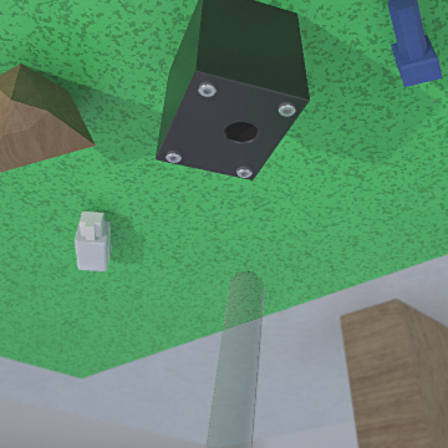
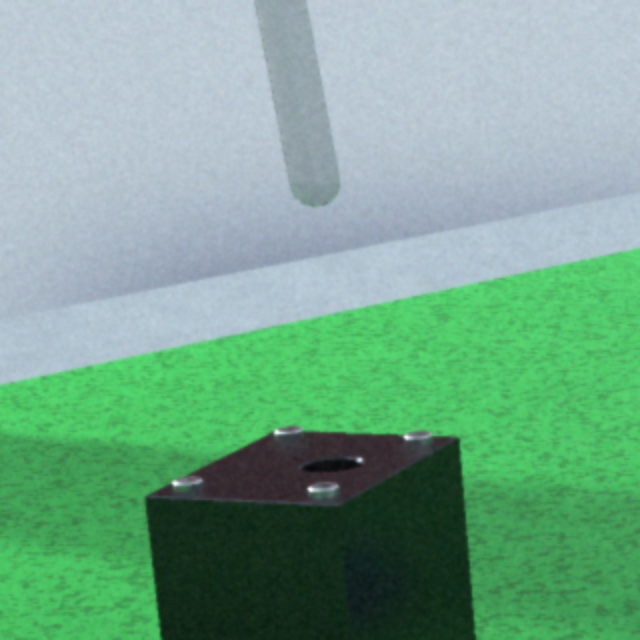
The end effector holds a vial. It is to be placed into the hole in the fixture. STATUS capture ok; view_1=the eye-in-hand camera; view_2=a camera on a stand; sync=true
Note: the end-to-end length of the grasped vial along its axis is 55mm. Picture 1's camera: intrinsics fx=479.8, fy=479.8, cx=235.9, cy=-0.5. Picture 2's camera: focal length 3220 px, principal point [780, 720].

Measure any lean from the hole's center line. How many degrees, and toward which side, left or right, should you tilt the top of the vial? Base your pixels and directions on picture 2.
5 degrees, right
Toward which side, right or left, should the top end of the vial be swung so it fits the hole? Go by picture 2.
right
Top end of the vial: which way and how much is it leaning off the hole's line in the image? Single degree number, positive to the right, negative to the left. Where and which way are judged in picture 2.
-5°
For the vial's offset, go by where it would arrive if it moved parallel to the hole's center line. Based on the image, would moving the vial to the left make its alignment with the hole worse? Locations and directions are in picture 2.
No
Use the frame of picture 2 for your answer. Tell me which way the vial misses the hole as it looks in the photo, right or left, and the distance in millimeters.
Right, 2.1 millimeters
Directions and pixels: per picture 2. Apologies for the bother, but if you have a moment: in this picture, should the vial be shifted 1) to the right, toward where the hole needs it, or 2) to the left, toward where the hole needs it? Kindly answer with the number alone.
2
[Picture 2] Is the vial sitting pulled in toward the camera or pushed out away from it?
Pushed out away from the camera, 2.7 mm.
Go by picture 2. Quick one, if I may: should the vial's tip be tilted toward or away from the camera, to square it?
Away
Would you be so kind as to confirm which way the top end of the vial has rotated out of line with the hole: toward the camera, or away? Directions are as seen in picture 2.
Away
